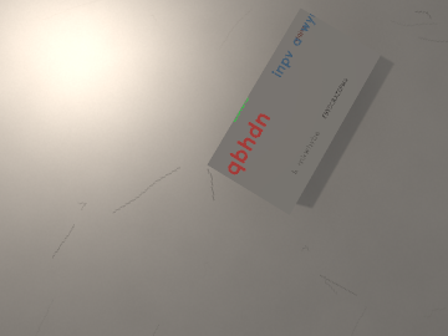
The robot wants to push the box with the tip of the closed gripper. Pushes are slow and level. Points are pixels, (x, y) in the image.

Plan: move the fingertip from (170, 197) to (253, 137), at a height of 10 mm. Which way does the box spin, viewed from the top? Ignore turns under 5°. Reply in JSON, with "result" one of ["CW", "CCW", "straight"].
{"result": "straight"}
